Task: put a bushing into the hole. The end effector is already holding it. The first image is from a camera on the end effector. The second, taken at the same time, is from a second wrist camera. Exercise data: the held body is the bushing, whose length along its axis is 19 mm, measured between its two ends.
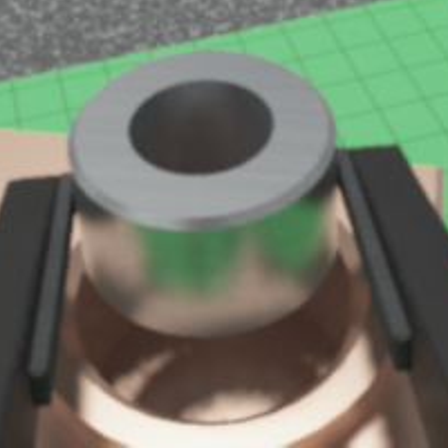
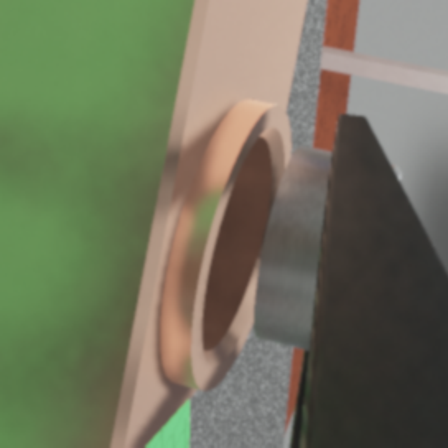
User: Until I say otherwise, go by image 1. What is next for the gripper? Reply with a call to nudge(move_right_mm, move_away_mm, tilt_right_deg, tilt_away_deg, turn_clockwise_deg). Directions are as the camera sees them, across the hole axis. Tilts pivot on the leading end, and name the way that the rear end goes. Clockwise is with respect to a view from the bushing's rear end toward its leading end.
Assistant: nudge(-0.2, -4.5, 0, -3, 0)
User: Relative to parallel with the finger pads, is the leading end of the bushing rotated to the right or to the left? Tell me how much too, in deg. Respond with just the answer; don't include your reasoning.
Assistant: 0 degrees
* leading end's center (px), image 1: (210, 232)
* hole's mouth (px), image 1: (212, 283)
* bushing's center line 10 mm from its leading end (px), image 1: (205, 176)
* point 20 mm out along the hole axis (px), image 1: (203, 175)
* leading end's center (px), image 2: (281, 240)
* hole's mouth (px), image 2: (248, 243)
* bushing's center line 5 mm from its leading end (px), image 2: (308, 246)
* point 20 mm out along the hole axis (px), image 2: (359, 271)
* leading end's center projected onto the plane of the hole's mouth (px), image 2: (256, 233)
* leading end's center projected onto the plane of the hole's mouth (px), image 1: (212, 257)
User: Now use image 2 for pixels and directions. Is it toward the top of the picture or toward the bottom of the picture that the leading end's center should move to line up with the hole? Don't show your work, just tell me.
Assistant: down
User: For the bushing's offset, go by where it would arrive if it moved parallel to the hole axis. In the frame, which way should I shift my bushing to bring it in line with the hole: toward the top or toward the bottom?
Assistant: bottom
